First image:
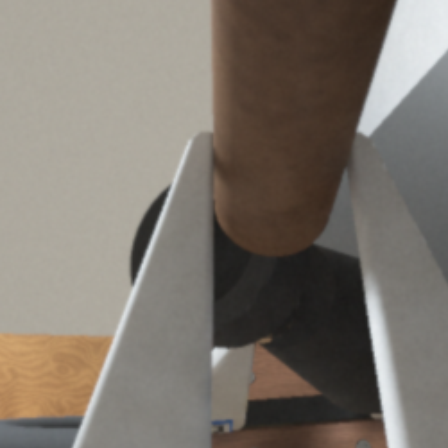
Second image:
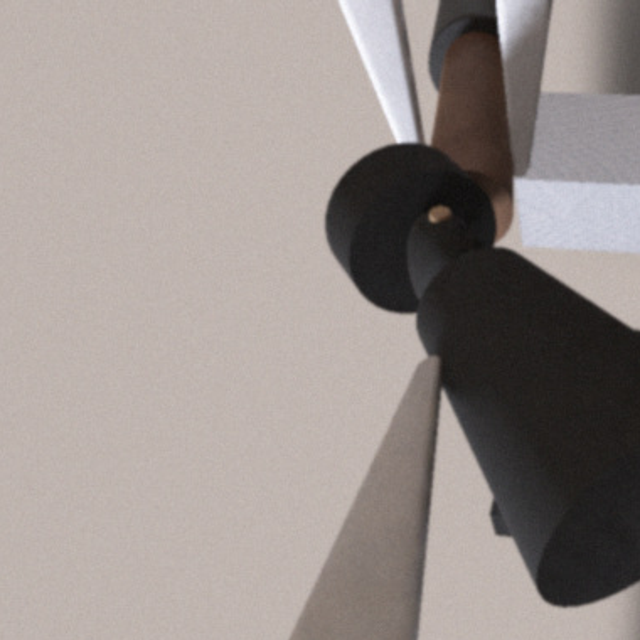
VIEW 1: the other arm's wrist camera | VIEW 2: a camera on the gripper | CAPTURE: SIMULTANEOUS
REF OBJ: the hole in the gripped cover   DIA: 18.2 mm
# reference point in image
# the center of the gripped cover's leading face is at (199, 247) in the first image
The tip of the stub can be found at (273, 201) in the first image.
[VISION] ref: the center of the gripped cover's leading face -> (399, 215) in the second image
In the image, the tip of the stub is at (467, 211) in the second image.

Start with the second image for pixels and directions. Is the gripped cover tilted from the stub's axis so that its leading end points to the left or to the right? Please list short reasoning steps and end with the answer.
Leading end at (399, 215)
50 mm back along its center line: (556, 397)
If it were straight, that would be at (356, 441)
The difference has a component of 192.6 px to the right
At about 7.77 px/mm, that's 192.6 / 7.77 = 24.8 mm
Its rear end leans asin(24.8 / 50) = 30° that way, so its leading end points to the left
Answer: Left

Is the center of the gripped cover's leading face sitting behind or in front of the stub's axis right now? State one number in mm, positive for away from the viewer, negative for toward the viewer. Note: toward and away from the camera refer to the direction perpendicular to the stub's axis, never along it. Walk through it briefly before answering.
The second image: leading end at (399, 215), stub at (467, 211)
The first image: leading end at (199, 247), stub at (273, 201)
Let g be the gap along the axis, d the offset away from the second image's camera, and s the offset to the right in the second image
s ≈ -11.6 mm
In the second image it looks 2.0 mm out along the axis: 0.55 g + 0.83 d + 0.06 s = 2.0
In the first image it looks 8.4 mm out along the axis: 0.43 g - 0.81 d - 0.4 s = 8.4
Solving: g = 6.6 mm, d = -1.1 mm
Answer: -1.1
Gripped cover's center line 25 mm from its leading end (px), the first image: (275, 287)
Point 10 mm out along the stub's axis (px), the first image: (269, 228)
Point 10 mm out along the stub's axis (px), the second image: (464, 244)
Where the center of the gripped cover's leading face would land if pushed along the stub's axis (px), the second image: (403, 194)
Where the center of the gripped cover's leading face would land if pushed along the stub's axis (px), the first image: (198, 230)
